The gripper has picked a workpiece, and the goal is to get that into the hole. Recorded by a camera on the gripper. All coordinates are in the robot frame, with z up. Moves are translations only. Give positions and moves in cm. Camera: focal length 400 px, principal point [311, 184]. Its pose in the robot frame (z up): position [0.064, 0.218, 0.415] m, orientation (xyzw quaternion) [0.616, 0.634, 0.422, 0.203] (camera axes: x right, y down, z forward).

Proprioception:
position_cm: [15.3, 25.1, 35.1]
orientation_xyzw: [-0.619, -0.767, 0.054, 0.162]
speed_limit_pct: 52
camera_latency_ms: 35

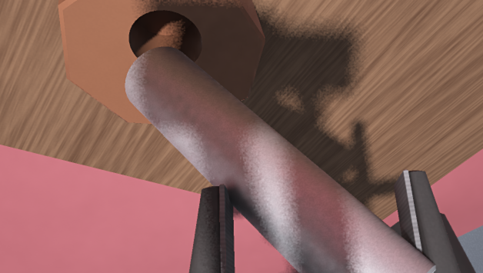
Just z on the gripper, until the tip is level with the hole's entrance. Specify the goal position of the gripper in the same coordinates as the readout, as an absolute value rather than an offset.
[15.3, 25.1, 33.5]
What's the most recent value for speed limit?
52%
